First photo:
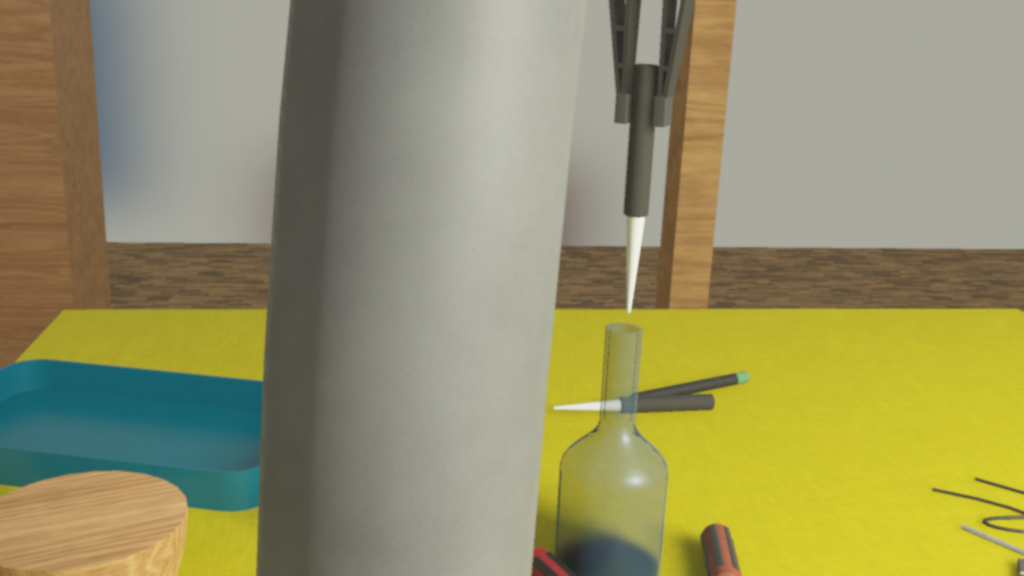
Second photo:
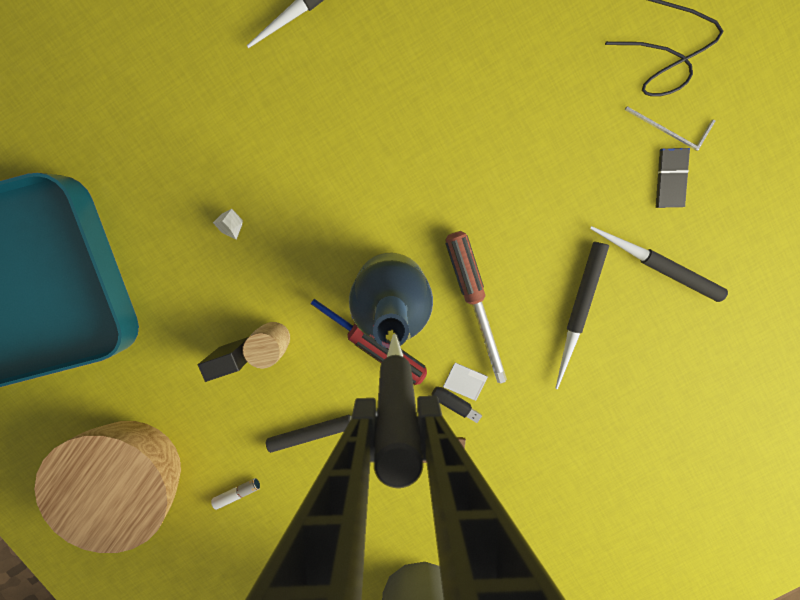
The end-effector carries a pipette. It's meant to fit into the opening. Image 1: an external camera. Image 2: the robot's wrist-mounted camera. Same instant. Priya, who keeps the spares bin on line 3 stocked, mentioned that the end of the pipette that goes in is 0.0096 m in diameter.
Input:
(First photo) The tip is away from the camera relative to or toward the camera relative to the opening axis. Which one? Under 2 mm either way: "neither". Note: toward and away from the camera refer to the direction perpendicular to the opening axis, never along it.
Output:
neither

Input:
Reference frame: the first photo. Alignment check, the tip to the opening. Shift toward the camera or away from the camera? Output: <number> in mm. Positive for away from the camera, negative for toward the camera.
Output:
0.5

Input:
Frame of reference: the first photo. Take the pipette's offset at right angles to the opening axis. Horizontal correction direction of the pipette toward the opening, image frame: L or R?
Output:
L

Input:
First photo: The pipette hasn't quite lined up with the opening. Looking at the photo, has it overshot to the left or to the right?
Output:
It has overshot to the right.

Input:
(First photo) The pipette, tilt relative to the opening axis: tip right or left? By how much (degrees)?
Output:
0°
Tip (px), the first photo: (628, 311)
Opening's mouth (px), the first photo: (624, 328)
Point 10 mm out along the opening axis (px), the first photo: (625, 310)
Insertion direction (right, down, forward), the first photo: [-0.04, 0.96, 0.28]
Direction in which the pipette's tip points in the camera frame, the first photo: [-0.04, 0.96, 0.28]
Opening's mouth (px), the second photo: (391, 331)
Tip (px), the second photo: (394, 335)
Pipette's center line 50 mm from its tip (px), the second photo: (395, 366)
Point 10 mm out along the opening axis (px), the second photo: (391, 336)
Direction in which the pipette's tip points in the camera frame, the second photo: [-0.02, -0.19, 0.98]
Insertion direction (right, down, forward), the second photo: [-0.02, -0.19, 0.98]
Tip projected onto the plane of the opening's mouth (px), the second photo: (394, 331)
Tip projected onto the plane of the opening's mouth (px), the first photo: (627, 328)
